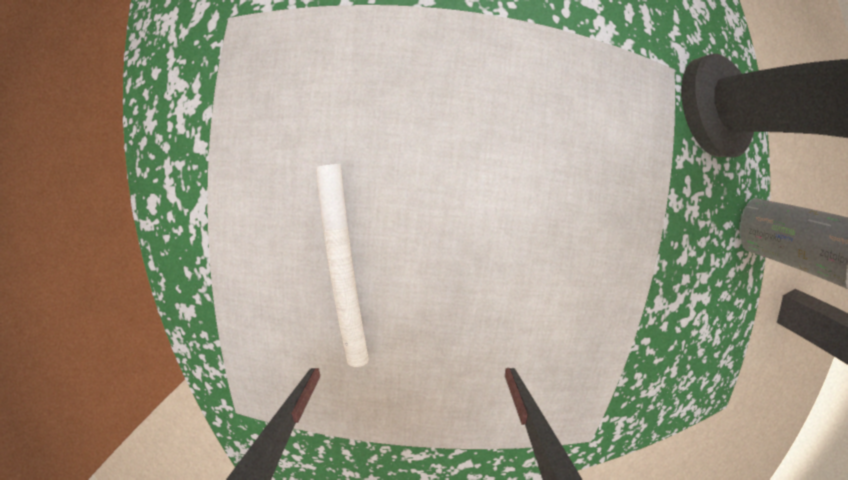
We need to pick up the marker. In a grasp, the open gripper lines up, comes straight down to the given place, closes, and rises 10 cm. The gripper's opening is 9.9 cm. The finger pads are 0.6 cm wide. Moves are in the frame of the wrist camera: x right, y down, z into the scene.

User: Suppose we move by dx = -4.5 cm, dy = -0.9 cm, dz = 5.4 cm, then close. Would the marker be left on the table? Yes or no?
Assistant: Yes
